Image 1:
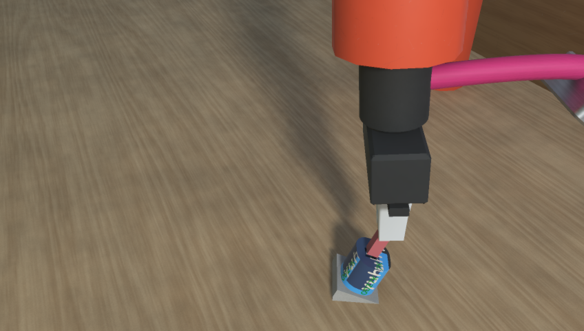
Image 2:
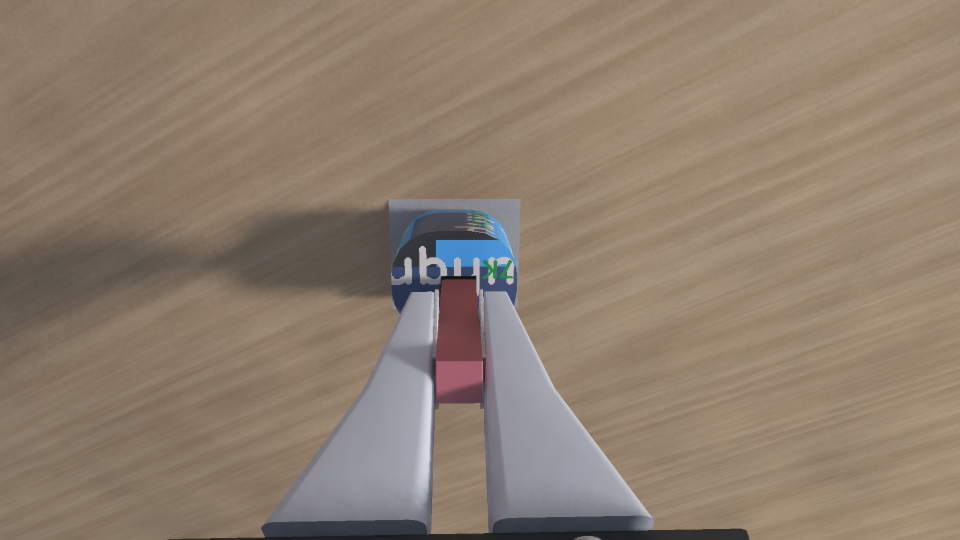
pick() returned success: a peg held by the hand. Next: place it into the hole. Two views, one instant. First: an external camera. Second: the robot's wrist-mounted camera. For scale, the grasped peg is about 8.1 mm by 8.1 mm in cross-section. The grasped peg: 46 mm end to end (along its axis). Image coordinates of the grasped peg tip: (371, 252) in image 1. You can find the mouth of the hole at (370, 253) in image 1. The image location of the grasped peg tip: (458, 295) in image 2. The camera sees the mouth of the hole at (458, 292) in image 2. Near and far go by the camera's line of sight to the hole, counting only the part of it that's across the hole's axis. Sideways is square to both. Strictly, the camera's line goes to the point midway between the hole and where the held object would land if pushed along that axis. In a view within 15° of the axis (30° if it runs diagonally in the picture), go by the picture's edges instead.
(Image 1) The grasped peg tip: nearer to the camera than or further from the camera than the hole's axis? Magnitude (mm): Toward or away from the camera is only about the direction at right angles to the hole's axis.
nearer, 0.1 mm
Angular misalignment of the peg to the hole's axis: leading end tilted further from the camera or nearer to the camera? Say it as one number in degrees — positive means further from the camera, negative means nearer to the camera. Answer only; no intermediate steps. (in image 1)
0
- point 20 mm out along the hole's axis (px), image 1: (384, 233)
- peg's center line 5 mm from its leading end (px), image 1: (375, 247)
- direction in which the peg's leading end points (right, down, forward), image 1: [-0.38, 0.76, 0.53]
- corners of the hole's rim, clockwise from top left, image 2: (440, 275), (476, 275), (476, 309), (440, 309)
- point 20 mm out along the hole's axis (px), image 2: (458, 323)
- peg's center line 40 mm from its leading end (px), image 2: (459, 368)
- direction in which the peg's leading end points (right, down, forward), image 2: [-0.03, -0.29, 0.96]
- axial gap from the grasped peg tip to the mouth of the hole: 1.7 mm
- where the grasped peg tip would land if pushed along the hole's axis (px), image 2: (458, 293)
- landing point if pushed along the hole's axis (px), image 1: (370, 253)
